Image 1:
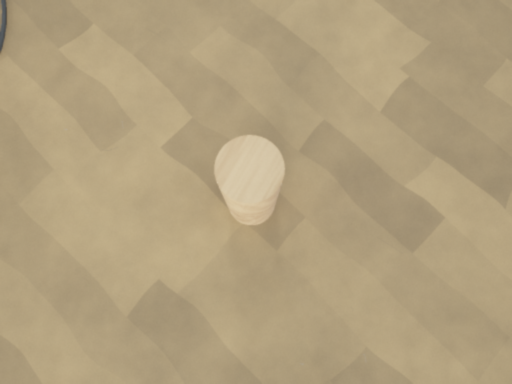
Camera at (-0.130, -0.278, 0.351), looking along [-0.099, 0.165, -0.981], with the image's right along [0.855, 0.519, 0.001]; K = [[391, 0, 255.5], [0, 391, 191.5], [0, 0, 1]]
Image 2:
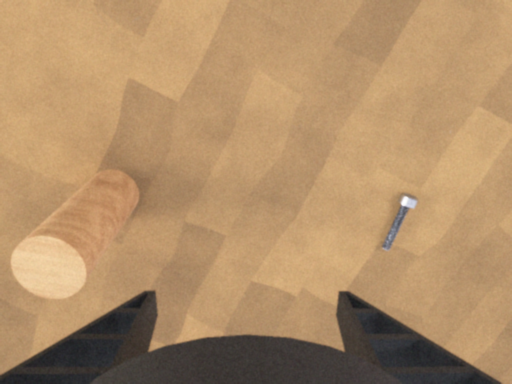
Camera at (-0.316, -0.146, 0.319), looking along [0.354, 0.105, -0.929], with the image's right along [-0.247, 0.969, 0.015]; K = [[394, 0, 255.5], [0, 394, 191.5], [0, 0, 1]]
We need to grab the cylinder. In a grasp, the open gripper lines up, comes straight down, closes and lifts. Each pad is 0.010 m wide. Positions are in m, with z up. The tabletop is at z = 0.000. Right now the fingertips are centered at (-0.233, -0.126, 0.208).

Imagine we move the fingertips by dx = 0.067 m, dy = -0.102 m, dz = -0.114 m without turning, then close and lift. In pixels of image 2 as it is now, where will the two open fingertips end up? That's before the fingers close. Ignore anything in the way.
(21, 244) and (118, 245)

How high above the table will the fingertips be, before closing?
0.094 m

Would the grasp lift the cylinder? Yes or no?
Yes

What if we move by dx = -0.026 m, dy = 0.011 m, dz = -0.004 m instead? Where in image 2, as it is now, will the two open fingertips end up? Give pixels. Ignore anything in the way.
(204, 240) and (391, 241)

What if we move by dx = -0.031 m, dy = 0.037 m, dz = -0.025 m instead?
(280, 216) and (441, 217)
